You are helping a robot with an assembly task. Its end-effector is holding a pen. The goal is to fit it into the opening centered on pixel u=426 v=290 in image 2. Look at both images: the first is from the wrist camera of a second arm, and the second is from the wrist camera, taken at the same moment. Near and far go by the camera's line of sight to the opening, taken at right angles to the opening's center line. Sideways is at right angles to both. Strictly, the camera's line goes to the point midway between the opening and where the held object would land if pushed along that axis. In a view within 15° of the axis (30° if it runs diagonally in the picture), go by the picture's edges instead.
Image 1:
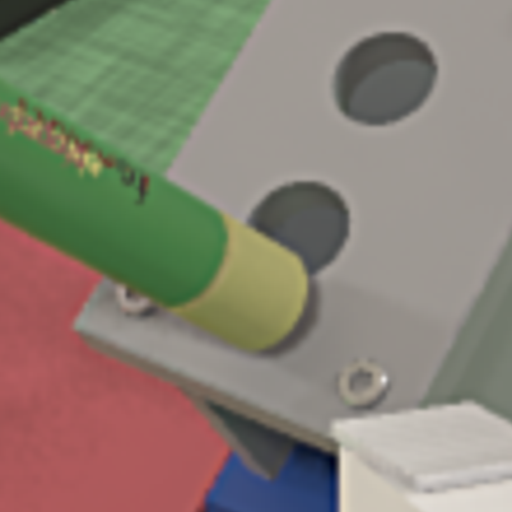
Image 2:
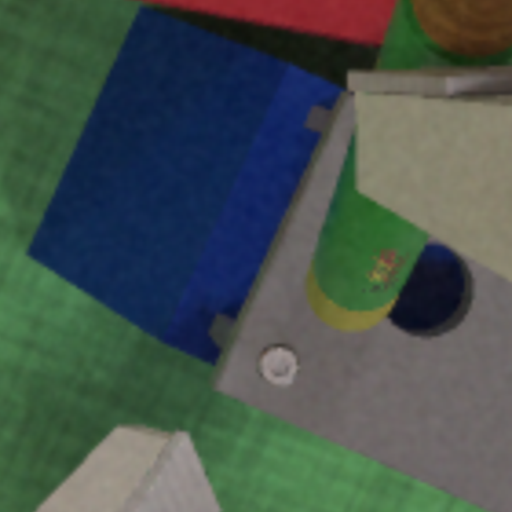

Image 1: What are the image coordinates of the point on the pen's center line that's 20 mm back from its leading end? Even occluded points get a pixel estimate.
(130, 224)
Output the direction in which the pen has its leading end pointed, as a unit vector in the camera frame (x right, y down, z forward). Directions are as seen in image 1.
[0.62, 0.47, 0.63]
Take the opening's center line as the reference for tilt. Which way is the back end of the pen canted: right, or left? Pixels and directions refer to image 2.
It's canted left.
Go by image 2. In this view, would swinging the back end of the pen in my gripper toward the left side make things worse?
Yes
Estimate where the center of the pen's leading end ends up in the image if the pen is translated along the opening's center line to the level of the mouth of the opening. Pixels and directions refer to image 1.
(279, 317)
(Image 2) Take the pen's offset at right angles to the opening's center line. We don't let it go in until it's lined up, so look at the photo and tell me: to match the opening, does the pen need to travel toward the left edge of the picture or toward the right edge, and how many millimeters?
Toward the right edge, 9.3 mm
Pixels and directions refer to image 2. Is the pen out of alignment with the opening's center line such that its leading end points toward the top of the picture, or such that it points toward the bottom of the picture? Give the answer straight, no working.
Down
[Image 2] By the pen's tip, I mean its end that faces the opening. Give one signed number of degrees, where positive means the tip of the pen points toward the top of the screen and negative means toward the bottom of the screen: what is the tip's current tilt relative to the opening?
-18
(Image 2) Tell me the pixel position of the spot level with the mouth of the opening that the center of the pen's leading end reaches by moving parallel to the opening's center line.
(345, 284)
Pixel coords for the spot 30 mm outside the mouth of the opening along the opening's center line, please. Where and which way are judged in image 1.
(186, 66)
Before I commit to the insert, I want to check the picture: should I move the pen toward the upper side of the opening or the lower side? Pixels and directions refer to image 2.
Move it toward the lower side in the picture.
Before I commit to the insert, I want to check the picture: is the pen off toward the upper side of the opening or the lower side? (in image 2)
It's off toward the upper side in the picture.
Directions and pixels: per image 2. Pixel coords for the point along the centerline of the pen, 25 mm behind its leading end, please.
(370, 240)
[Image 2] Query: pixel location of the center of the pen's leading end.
(350, 287)
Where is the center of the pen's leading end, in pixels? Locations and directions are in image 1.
(268, 302)
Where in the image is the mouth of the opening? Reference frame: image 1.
(296, 230)
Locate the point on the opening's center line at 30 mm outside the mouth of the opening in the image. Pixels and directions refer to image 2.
(483, 324)
